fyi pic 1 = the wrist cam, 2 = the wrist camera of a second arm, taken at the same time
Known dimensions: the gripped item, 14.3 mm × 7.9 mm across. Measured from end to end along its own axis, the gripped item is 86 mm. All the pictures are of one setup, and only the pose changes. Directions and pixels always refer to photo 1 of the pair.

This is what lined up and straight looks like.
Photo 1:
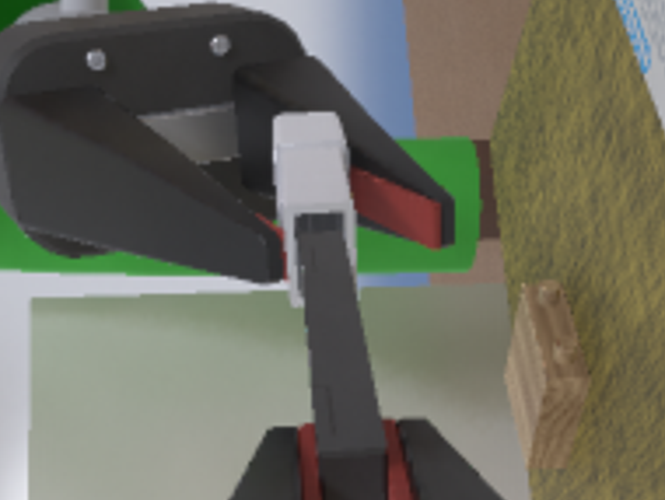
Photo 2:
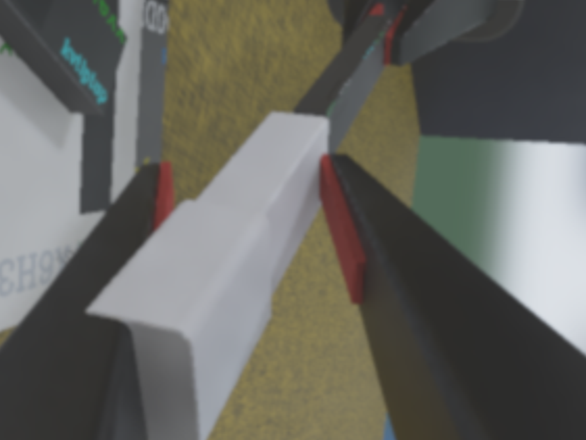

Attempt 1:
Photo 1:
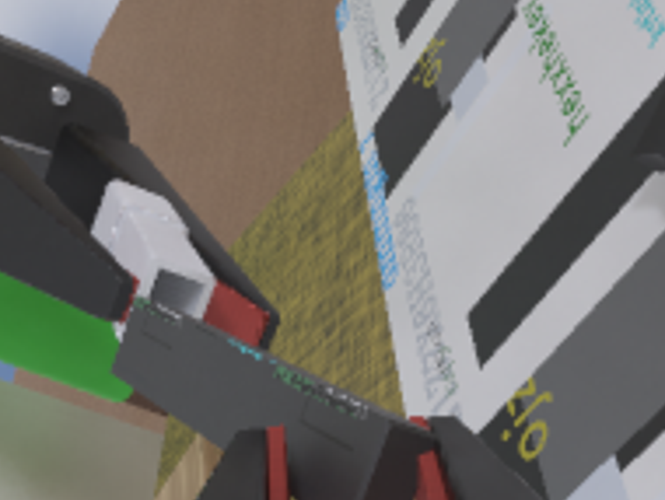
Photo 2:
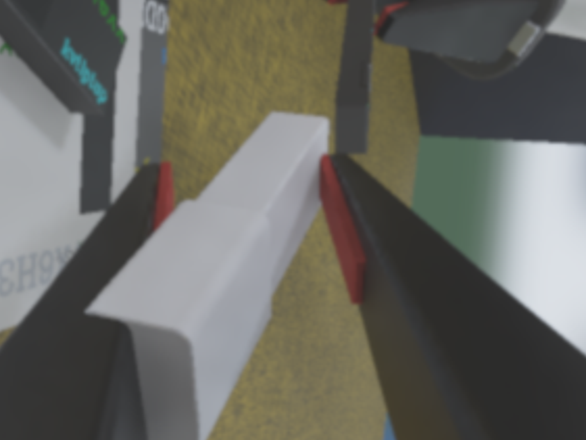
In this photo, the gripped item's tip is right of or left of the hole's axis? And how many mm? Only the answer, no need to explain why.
left, 6.3 mm
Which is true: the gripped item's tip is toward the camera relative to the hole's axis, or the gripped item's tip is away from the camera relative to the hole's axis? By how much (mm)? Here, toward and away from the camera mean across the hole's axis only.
toward, 4.0 mm
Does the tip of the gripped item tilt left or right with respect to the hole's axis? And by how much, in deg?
left, 14 degrees
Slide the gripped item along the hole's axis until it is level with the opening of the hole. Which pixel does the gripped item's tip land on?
(129,308)
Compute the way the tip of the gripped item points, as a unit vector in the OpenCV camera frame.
[-0.48, -0.32, 0.82]
